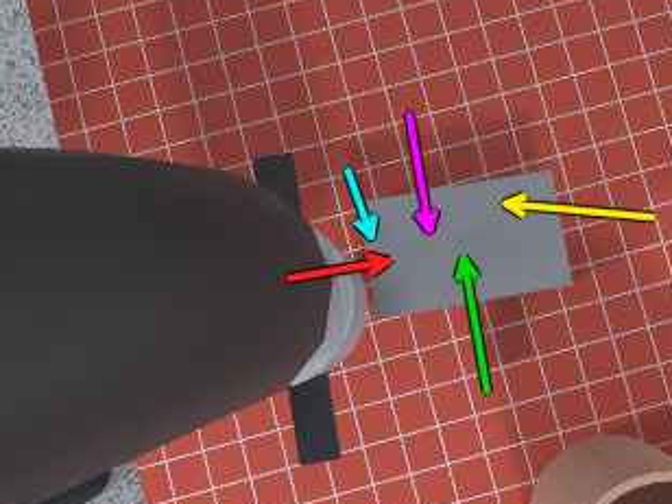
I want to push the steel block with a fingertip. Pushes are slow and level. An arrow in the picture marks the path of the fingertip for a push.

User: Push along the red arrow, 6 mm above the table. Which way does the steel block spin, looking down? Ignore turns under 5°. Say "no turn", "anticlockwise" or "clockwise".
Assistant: no turn
